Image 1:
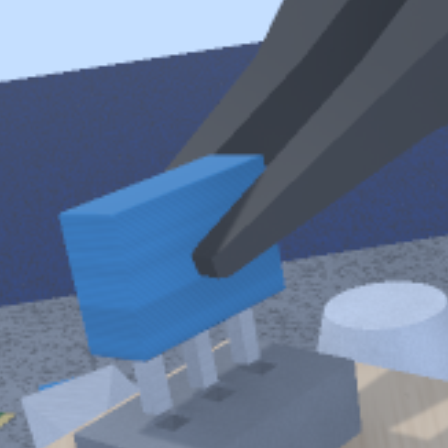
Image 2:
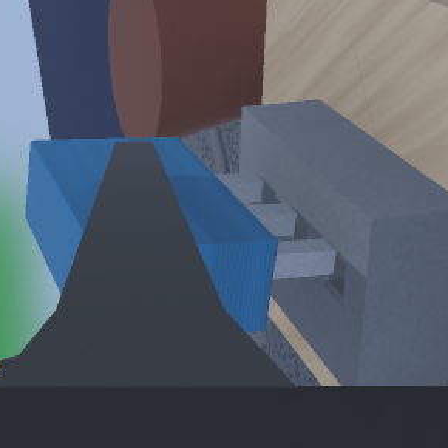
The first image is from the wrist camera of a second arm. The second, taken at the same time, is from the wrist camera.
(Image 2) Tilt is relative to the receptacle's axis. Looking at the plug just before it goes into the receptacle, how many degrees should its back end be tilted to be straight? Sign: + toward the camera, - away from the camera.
-4°
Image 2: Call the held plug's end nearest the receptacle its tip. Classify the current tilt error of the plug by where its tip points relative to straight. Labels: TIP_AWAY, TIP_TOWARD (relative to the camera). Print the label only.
TIP_AWAY
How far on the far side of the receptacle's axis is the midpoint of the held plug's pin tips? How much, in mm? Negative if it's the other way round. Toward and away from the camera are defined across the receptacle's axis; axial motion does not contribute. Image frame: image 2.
-0.8
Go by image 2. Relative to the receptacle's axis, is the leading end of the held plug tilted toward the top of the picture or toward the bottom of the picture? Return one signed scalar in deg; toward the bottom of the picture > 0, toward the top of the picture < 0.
+3
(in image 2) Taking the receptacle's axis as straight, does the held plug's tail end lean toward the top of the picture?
yes
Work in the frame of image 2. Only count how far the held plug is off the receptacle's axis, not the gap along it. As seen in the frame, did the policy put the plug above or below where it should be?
Above
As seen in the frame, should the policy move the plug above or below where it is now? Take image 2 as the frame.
Below
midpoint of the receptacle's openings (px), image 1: (217,391)
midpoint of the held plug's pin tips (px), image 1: (204,384)
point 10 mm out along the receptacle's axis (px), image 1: (209,339)
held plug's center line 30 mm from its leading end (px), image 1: (171,220)
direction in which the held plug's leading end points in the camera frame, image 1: [0.17, 0.91, 0.37]
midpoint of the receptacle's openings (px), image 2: (297,235)
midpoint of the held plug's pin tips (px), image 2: (289,219)
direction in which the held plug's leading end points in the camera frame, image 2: [0.94, 0.01, 0.33]
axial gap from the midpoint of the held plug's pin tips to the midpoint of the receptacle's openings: 1.1 mm
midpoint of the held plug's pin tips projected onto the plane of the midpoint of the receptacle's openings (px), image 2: (296,218)
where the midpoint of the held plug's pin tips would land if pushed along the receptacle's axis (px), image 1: (204,389)
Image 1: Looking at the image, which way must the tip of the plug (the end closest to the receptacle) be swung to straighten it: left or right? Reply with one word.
left
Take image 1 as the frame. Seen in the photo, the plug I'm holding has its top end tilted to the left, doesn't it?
Yes
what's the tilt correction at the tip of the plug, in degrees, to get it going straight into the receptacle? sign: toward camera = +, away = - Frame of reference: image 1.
-5°
